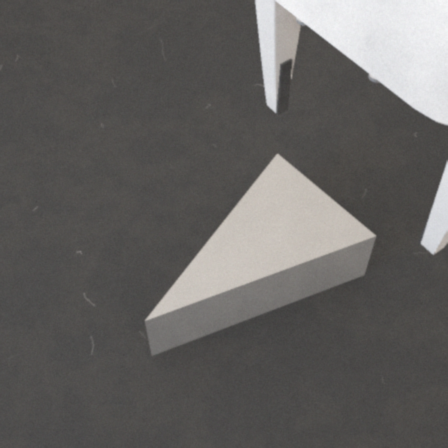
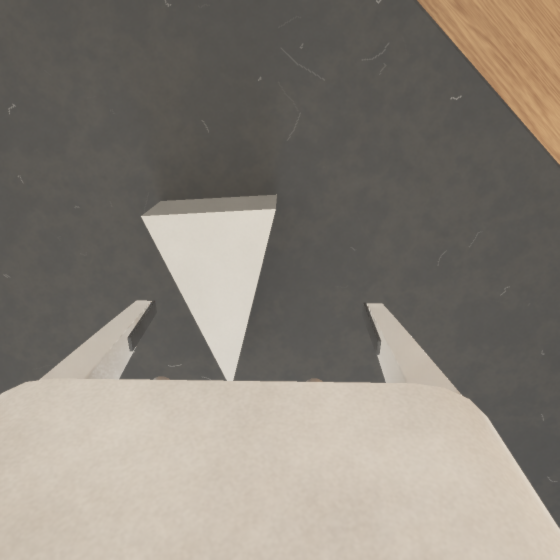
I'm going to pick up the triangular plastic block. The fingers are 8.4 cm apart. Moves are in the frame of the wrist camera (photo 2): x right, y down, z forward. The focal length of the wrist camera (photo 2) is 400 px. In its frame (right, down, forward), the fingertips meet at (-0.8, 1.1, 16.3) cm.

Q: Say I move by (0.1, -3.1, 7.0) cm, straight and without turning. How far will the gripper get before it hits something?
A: About 6.3 cm
